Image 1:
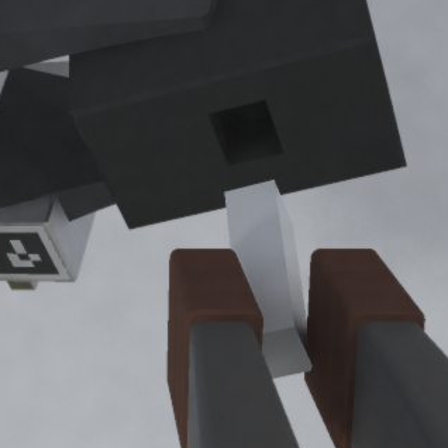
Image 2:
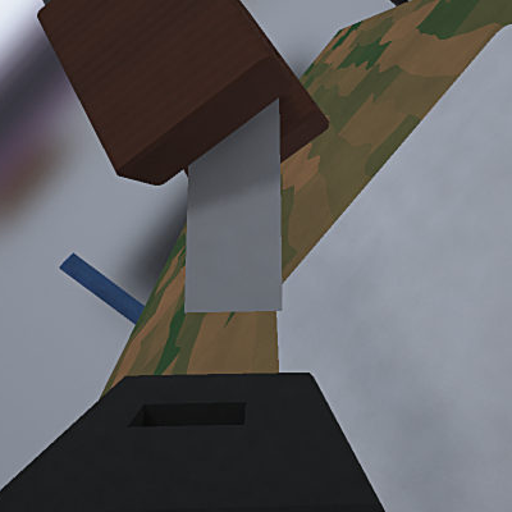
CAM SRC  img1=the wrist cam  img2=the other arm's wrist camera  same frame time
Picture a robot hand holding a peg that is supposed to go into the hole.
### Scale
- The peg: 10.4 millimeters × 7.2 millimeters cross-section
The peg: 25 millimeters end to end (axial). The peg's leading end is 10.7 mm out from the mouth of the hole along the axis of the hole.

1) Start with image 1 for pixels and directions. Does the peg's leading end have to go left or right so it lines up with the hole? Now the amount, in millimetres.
Left, 0.5 mm
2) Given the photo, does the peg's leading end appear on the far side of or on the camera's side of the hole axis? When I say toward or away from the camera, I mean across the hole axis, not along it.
Far side
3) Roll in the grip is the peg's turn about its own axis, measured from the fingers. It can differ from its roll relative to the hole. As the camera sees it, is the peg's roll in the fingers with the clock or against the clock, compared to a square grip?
against the clock
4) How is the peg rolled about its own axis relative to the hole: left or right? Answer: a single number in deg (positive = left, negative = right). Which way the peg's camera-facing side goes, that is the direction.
2
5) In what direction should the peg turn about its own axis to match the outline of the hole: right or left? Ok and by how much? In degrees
Right, 2°
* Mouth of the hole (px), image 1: (246,133)
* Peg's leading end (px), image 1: (259,208)
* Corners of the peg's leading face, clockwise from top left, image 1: (224,192), (274,179), (292,224), (244,236)
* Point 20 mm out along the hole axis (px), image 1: (259,238)
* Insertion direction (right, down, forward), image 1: [0.01, -0.73, 0.68]
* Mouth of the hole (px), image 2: (190,413)
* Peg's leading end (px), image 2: (233,308)
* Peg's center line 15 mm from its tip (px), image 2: (234,176)
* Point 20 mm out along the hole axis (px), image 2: (195,225)
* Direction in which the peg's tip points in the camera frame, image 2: [0.01, 0.97, -0.24]
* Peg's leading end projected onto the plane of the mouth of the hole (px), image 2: (233,413)
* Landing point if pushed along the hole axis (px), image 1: (252,154)
